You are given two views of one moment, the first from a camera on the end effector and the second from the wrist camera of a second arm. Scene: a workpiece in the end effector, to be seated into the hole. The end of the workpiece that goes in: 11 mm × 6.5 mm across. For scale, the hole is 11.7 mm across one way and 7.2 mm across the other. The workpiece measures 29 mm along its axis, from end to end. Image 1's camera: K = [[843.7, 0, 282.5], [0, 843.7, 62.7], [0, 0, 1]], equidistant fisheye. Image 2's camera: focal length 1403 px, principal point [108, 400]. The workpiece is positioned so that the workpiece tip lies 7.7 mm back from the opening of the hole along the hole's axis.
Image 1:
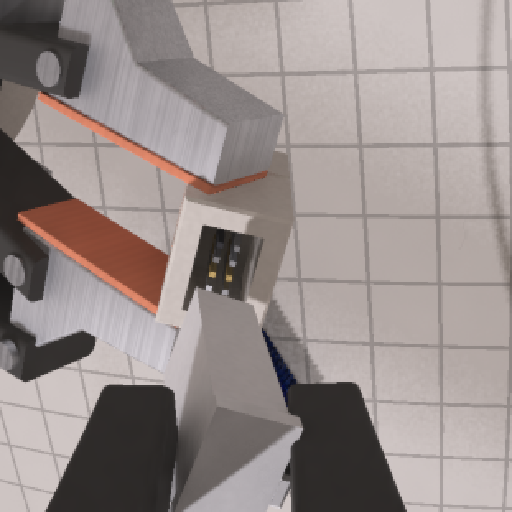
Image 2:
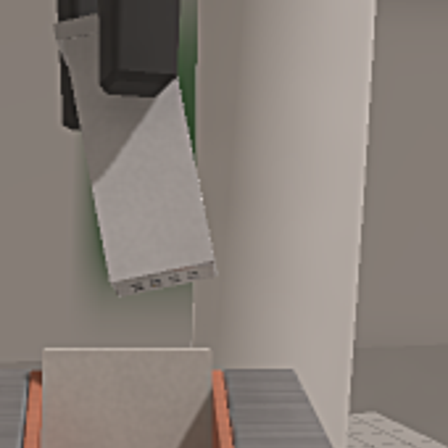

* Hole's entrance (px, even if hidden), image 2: [125, 353]
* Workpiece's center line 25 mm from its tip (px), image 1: [228, 455]
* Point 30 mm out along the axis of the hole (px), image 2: [125, 74]

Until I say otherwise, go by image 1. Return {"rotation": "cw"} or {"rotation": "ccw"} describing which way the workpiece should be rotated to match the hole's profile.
{"rotation": "ccw"}

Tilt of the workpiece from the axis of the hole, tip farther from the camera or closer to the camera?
Farther

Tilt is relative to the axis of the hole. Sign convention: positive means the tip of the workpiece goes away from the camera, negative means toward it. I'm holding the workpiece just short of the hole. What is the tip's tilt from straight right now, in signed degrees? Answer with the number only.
9.9

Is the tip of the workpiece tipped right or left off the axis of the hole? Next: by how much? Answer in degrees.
Left, 6.1°

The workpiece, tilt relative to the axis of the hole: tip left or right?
Left

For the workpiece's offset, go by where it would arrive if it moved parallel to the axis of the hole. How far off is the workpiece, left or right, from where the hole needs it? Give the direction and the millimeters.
1 mm left

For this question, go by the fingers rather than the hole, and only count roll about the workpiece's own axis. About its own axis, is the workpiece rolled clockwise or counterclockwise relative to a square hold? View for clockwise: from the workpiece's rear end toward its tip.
Clockwise
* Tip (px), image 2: [165, 281]
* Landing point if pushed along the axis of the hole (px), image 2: [165, 353]

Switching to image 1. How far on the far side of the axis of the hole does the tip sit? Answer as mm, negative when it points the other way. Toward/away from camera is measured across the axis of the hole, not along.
4

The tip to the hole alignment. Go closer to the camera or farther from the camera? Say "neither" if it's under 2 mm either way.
Closer
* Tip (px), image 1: [207, 338]
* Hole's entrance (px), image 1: [222, 275]
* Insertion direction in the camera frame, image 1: [-0.03, -0.24, 0.97]
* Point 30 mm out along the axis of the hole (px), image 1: [208, 439]
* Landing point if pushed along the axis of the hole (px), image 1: [211, 304]
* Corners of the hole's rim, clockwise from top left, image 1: [203, 224], [264, 238], [240, 322], [181, 309]
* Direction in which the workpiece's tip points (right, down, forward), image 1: [-0.15, -0.08, 0.99]
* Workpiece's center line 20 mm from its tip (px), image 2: [130, 103]
